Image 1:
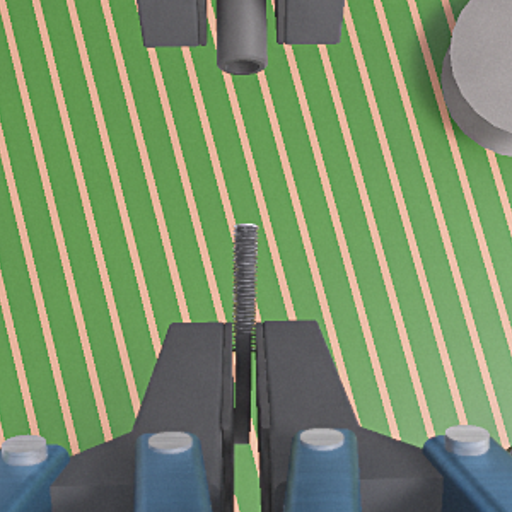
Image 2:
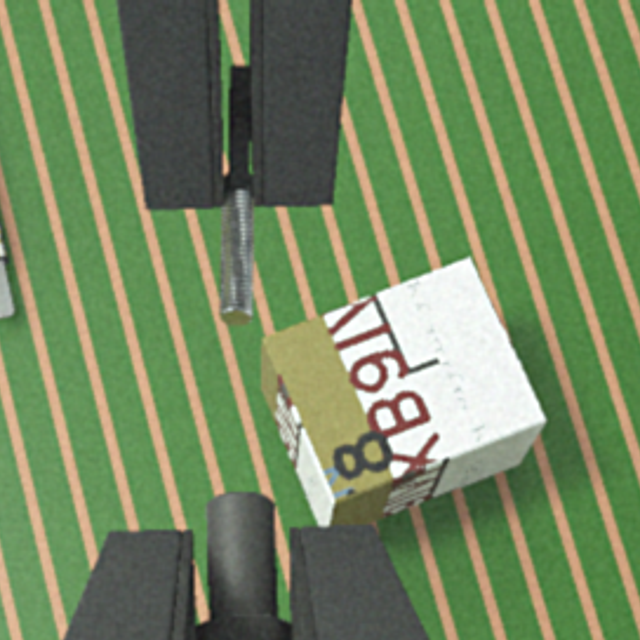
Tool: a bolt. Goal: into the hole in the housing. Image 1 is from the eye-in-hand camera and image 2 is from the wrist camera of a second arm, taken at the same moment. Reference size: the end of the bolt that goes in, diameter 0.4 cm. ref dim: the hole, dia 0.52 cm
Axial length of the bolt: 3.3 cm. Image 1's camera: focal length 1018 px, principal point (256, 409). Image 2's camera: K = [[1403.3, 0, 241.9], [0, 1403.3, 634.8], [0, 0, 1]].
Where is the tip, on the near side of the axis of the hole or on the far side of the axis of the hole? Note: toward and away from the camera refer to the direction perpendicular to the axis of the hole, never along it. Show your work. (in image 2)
Image 2: tip at (235, 318), hole at (240, 502)
Image 1: tip at (246, 225), hole at (242, 67)
Let g be the gap along the axis, d the offset away from image 2's camera, and s the offset to the right in image 2
s ≈ 0.0 mm
In image 2 it looks 21.3 mm out along the axis: 0.94 g - 0.35 d = 21.3
In image 1 it looks 22.7 mm out along the axis: 0.94 g + 0.34 d = 22.7
Solving: g = 23.4 mm, d = 2.0 mm
So: Far side
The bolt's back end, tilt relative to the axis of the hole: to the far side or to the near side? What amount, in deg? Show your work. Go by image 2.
Tip at (235, 318)
30 mm back along its center line: (240, 102)
If it were straight, that would be at (230, 95)
The difference has a component of 7.6 px to the far side
At about 5.17 px/mm, that's 7.6 / 5.17 = 1.5 mm
Its back end leans asin(1.5 / 30) = 3° that way, so its tip points to the near side
So: 3° to the far side
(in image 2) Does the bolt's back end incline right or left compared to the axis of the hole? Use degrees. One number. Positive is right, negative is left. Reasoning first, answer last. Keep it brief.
Tip at (235, 318)
30 mm back along its center line: (240, 102)
If it were straight, that would be at (230, 95)
The difference has a component of 9.9 px right
At about 8.19 px/mm, that's 9.9 / 8.19 = 1.2 mm
Its back end leans asin(1.2 / 30) = 2° that way, so its tip points left
So: +2
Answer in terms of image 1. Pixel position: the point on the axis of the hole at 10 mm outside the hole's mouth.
(243, 133)
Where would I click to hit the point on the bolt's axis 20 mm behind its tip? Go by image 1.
(243, 358)
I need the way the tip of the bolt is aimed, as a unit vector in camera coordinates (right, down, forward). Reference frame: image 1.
[0.02, -1.00, -0.02]
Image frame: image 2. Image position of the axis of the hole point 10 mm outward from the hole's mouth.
(238, 418)
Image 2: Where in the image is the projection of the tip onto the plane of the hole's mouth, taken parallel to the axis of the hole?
(240, 508)
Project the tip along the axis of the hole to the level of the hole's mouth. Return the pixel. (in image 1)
(242, 71)
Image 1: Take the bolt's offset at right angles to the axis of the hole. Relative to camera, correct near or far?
Near
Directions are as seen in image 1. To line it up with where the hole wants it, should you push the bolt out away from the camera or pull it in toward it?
Pull in
